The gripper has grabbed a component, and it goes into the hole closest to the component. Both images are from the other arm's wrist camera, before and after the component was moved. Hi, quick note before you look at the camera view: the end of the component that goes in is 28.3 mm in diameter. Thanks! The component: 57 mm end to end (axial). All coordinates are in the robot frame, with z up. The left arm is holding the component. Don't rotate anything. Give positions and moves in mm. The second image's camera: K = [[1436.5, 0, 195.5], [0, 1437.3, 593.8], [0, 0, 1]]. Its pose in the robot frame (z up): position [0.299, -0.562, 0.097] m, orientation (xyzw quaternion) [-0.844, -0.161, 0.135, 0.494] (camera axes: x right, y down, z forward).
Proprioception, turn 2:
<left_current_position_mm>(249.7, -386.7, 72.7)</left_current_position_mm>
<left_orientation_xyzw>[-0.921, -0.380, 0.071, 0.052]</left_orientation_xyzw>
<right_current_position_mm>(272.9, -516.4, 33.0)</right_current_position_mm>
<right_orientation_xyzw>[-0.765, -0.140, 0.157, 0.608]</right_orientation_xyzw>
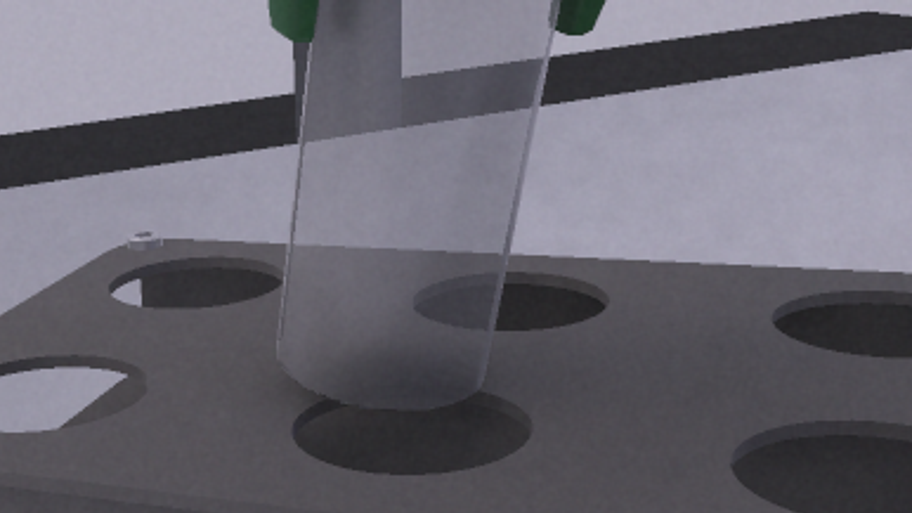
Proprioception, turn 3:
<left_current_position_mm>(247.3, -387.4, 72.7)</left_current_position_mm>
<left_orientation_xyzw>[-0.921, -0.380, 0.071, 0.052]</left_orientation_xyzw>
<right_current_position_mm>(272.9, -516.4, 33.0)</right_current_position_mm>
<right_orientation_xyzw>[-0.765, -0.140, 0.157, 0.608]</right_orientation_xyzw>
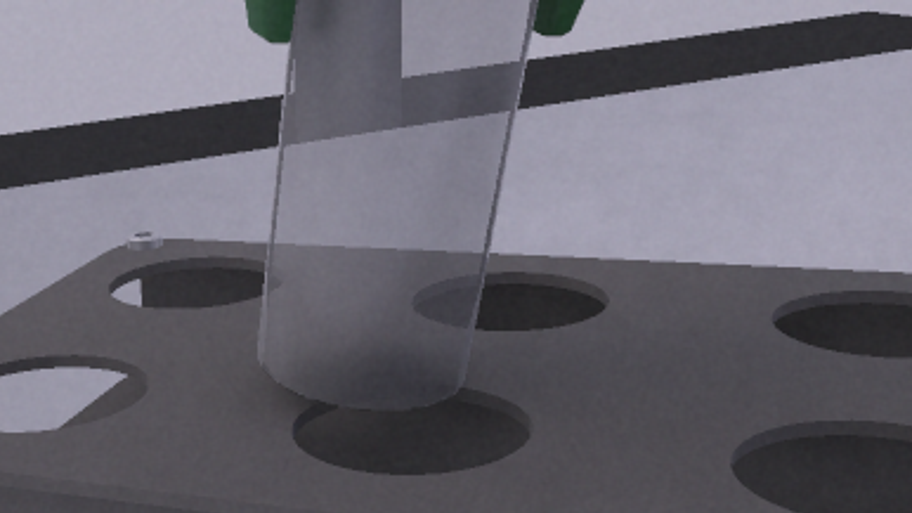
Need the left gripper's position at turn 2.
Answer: (249.7, -386.7, 72.7)
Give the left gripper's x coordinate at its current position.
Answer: 247.3 mm
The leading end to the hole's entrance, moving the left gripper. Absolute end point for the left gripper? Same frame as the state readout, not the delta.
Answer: (258.2, -400.1, 70.3)
